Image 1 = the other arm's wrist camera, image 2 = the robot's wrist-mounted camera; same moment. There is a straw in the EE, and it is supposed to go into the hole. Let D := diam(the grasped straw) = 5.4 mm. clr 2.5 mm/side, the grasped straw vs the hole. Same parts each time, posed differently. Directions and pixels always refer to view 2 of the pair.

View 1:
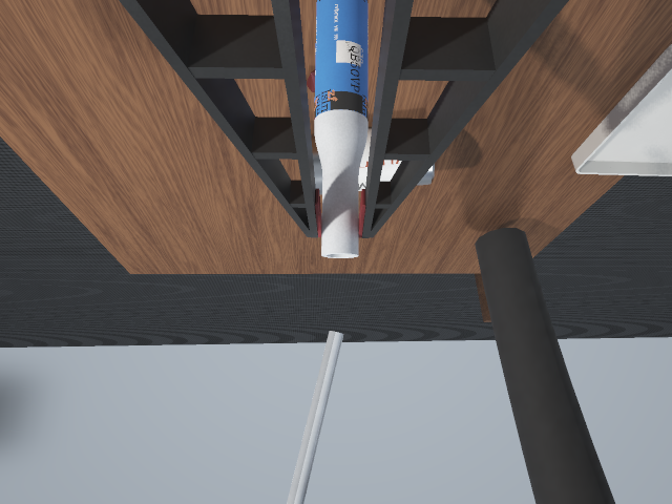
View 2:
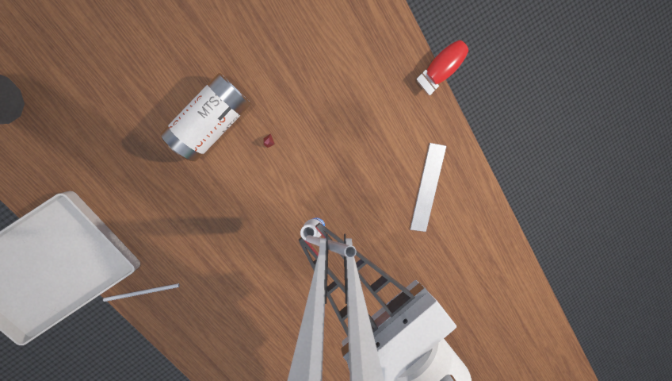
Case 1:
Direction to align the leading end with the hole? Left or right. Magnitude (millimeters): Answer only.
left, 3.2 mm
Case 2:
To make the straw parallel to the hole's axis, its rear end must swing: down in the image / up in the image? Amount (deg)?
down, 2 deg
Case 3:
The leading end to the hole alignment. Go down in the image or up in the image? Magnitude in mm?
up, 2.5 mm
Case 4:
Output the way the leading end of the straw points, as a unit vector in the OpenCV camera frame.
[-0.26, 0.10, 0.96]

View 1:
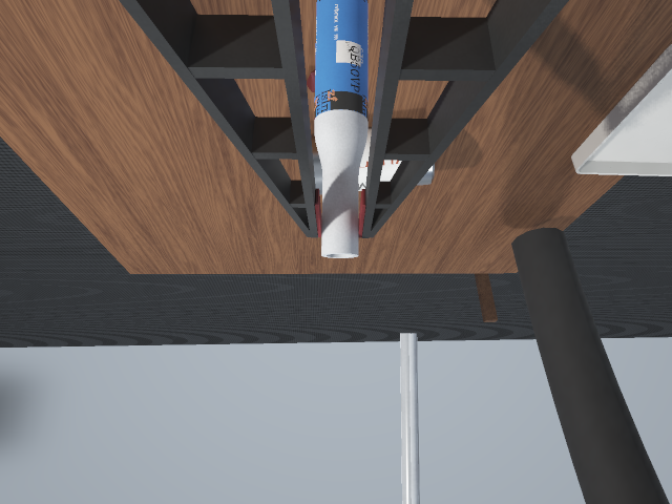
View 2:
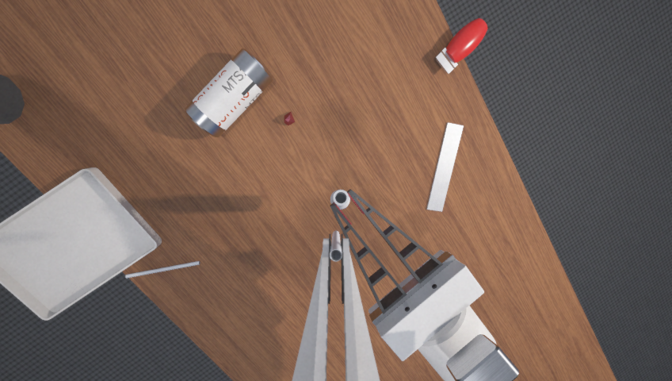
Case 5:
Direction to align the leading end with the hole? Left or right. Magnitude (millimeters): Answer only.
right, 4.6 mm
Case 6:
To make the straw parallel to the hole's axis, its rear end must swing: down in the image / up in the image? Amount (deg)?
0 deg
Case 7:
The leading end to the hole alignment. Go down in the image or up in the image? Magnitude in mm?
up, 30.2 mm
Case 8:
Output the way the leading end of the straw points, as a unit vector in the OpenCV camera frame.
[0.00, 0.06, 1.00]

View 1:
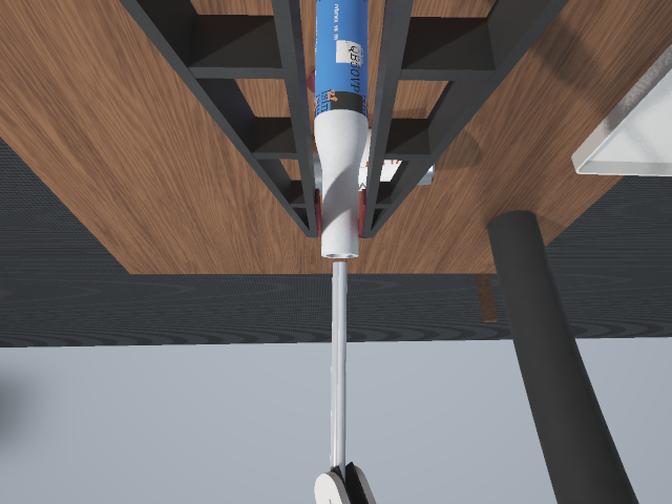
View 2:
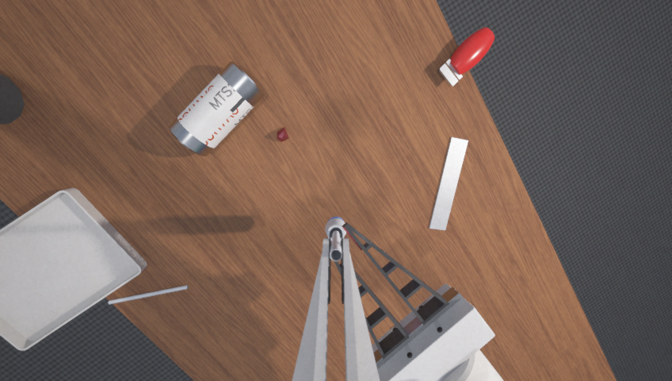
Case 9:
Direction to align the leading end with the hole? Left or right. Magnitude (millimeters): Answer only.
0.0 mm
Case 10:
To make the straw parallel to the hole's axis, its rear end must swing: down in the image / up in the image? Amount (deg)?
0 deg
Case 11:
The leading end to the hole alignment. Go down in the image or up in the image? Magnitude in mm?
0.0 mm
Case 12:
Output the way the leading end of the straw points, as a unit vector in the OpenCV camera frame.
[0.00, 0.06, 1.00]

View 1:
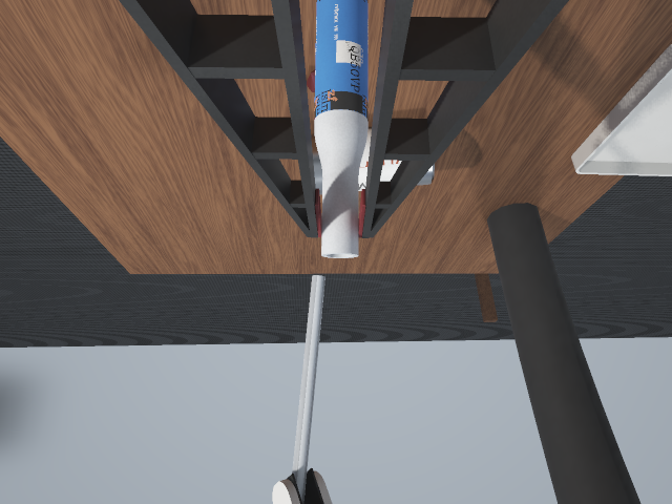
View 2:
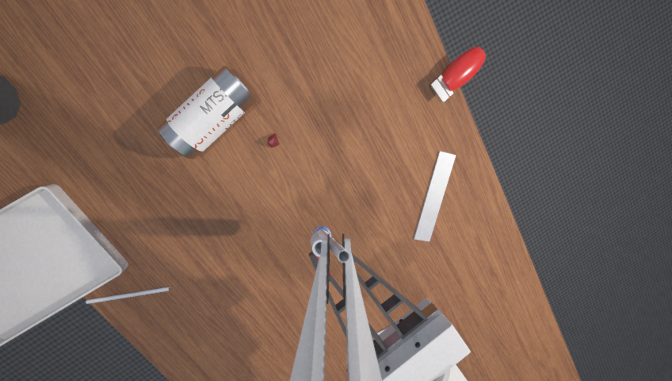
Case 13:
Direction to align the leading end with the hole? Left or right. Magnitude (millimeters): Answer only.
left, 0.5 mm
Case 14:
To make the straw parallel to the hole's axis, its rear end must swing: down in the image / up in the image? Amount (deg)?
up, 1 deg
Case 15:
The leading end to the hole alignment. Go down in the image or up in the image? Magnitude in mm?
down, 13.6 mm
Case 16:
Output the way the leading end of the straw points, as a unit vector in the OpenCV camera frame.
[-0.14, 0.04, 0.99]

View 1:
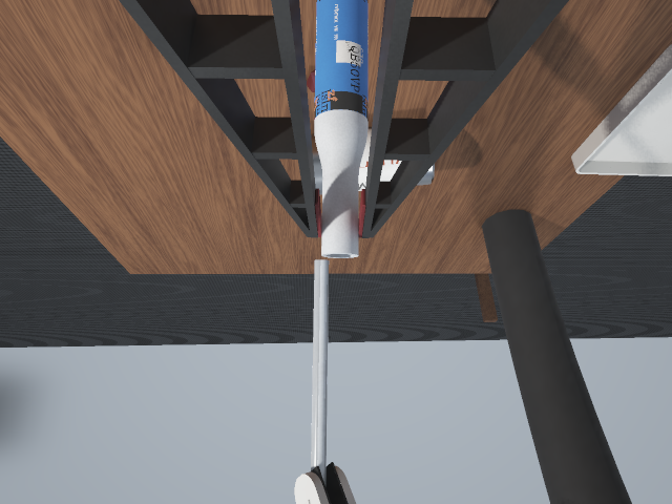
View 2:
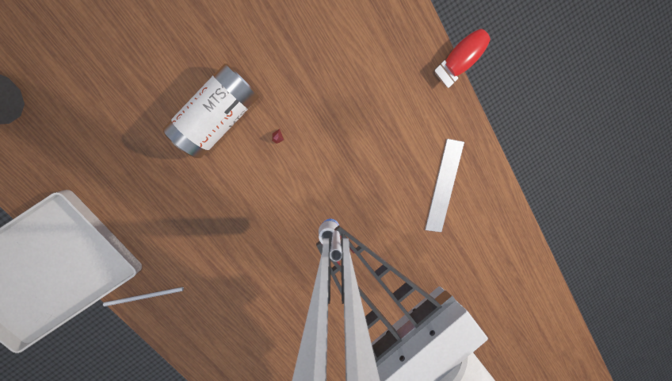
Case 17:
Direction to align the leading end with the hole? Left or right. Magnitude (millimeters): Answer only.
left, 6.7 mm
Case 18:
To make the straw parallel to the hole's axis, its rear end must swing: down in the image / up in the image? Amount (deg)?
0 deg
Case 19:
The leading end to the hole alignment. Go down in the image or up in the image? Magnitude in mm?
down, 2.6 mm
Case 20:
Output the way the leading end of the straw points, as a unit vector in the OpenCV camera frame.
[0.00, 0.06, 1.00]

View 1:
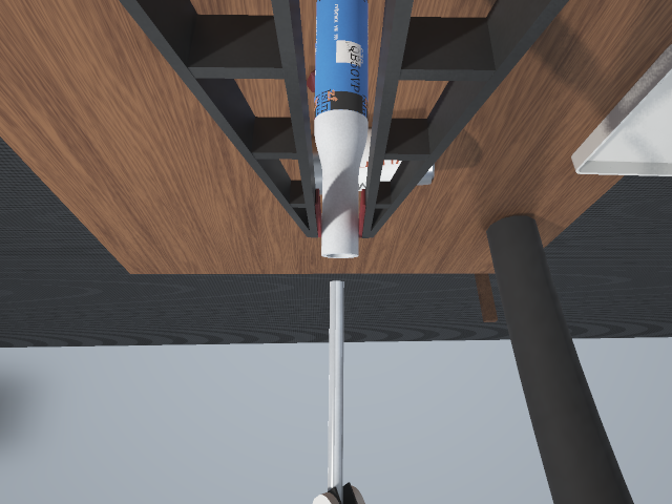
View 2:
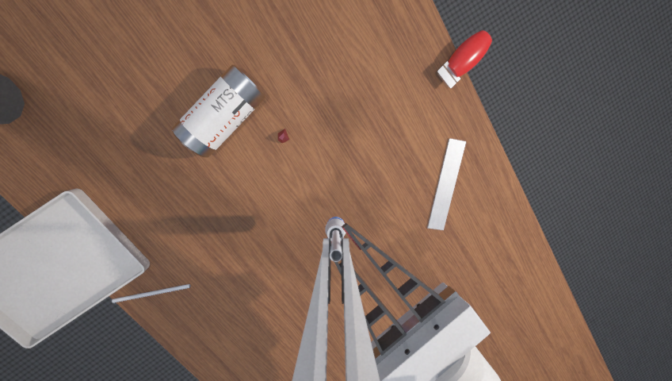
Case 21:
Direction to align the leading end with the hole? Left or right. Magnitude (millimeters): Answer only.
left, 0.1 mm
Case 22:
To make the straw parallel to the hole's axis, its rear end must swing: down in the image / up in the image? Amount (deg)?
0 deg
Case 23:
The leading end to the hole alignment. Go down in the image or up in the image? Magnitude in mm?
down, 1.5 mm
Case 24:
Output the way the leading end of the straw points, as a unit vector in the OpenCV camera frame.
[0.00, 0.05, 1.00]
